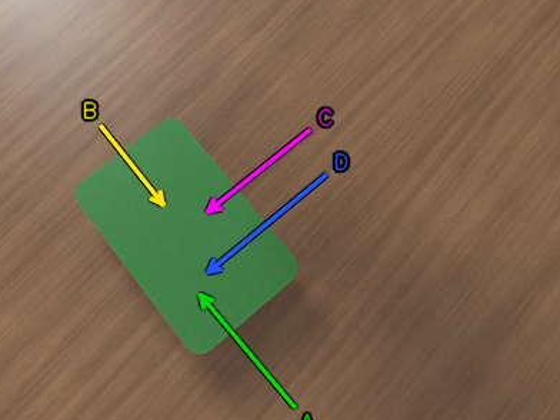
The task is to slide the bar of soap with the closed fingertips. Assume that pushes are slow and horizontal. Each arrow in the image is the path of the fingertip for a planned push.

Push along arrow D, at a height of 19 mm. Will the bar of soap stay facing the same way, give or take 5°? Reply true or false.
false
